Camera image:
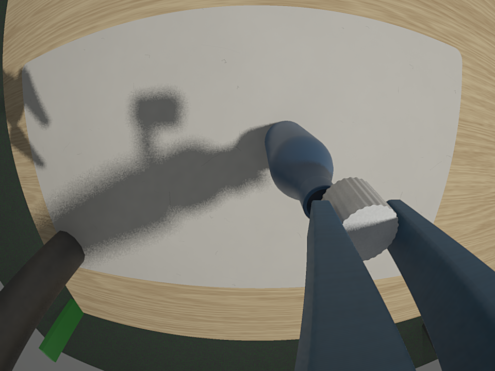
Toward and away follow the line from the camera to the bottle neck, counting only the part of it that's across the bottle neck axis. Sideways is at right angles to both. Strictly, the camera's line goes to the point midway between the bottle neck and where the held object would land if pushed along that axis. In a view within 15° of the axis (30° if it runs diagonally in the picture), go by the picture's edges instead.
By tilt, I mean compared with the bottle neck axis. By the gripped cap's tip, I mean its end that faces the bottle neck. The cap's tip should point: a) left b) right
a

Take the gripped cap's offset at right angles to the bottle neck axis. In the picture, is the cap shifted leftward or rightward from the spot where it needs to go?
It's shifted rightward.

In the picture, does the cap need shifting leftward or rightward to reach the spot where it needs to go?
It needs shifting leftward.
